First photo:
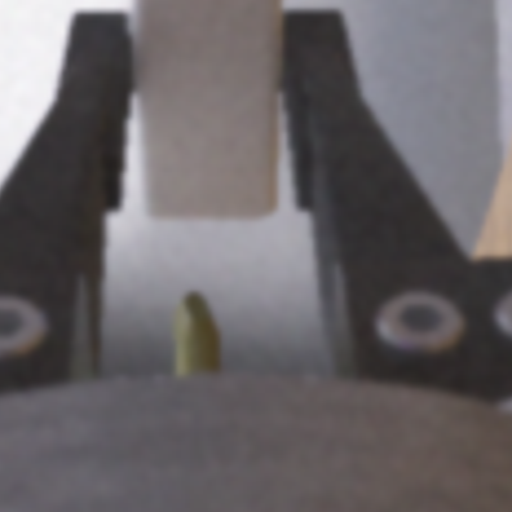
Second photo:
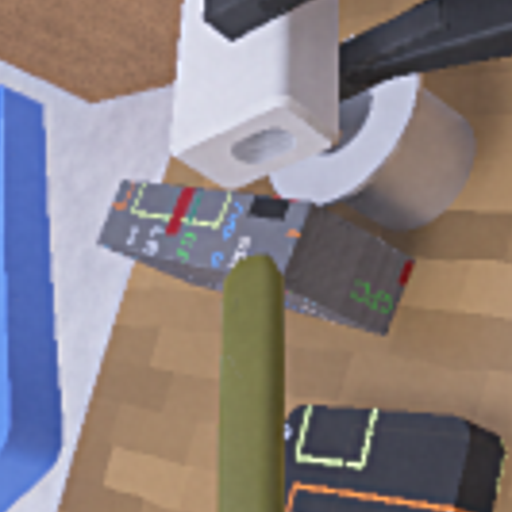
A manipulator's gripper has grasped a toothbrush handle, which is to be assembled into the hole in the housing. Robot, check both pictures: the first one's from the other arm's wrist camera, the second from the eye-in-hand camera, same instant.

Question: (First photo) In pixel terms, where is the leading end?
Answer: x=196, y=305
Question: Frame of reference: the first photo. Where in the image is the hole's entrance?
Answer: x=210, y=173
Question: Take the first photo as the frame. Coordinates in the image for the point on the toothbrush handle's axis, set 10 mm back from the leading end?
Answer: x=198, y=353
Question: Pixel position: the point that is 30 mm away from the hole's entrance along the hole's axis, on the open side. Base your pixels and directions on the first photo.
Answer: x=213, y=333
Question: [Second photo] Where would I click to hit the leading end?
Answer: x=254, y=260
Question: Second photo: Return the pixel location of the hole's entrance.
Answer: x=263, y=146
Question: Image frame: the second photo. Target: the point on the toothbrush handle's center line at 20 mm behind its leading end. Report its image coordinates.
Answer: x=251, y=377
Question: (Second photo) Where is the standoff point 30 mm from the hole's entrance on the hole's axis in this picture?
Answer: x=259, y=303
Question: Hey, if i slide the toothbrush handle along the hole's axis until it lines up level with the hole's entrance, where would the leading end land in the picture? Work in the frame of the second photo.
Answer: x=258, y=138
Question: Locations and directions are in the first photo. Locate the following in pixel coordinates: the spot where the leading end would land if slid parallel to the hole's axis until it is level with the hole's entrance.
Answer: x=192, y=176
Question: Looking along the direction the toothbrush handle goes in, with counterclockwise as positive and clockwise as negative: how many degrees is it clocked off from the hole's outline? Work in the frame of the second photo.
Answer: -16°
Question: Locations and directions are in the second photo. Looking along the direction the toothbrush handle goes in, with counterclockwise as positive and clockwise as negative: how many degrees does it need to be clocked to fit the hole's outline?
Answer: 16°
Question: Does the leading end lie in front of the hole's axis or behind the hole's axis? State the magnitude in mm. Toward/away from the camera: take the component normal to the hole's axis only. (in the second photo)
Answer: 2.2 mm in front
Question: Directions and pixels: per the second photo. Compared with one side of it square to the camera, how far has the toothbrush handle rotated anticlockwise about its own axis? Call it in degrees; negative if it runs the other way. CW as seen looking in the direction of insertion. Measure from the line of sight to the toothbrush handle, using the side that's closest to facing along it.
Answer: 24
